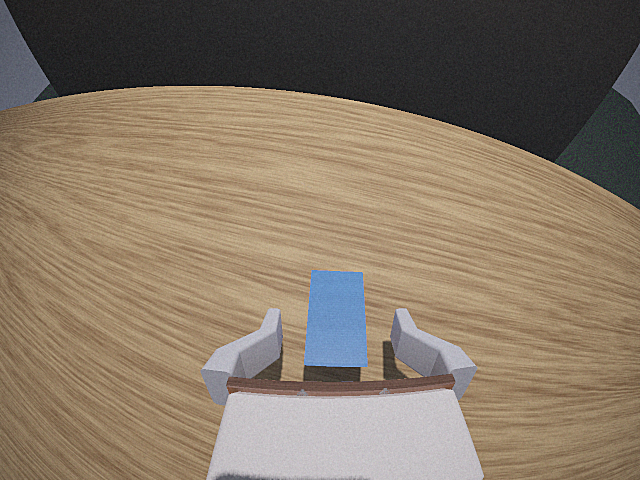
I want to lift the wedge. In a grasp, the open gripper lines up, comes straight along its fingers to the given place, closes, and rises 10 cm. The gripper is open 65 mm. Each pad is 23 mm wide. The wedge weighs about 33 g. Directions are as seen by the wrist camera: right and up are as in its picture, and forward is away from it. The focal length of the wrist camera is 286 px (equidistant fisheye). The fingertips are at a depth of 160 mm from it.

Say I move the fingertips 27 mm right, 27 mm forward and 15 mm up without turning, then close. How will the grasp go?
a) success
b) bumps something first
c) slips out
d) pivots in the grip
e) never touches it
b
